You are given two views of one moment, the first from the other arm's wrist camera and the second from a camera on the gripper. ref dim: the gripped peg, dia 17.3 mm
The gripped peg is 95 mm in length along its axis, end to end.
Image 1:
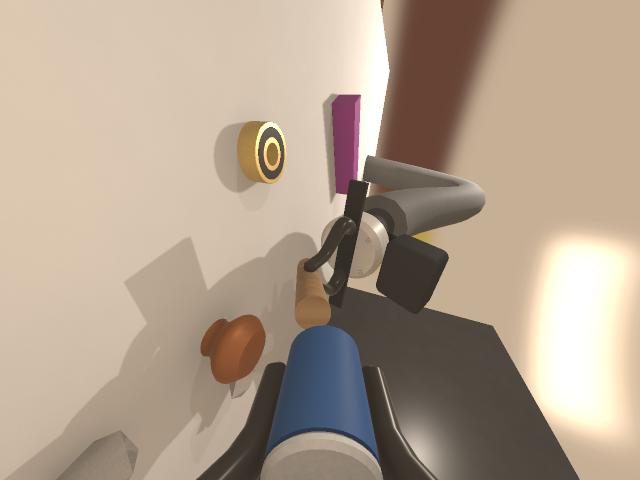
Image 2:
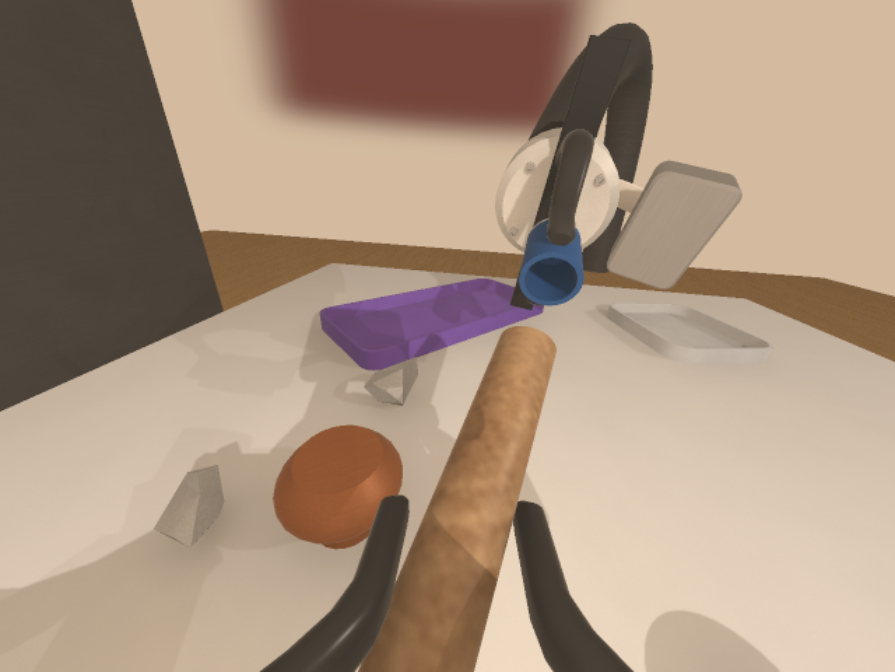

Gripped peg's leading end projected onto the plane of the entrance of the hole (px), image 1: [306, 366]
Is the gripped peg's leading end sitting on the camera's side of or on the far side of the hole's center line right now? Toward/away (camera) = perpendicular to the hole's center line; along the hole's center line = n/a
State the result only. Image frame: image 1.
Far side
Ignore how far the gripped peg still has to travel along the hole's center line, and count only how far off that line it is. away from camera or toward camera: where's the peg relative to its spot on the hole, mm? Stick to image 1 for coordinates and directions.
away from camera, 5 mm
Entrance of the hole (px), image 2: [550, 280]
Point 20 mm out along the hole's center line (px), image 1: [324, 319]
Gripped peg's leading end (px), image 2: [527, 346]
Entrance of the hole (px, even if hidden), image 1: [323, 355]
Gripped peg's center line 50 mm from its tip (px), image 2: [467, 519]
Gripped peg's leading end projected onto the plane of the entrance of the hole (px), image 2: [534, 290]
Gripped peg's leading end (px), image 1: [313, 313]
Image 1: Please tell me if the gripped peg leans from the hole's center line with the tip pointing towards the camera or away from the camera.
Towards
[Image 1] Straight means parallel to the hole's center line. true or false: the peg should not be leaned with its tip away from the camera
false
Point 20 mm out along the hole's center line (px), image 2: [548, 314]
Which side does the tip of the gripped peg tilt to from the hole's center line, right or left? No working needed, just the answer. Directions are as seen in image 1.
Right
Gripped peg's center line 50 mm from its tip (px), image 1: [308, 282]
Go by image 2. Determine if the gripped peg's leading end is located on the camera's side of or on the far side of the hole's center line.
Far side
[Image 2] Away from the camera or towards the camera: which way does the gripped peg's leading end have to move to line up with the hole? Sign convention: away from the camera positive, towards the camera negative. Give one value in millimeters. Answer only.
-4
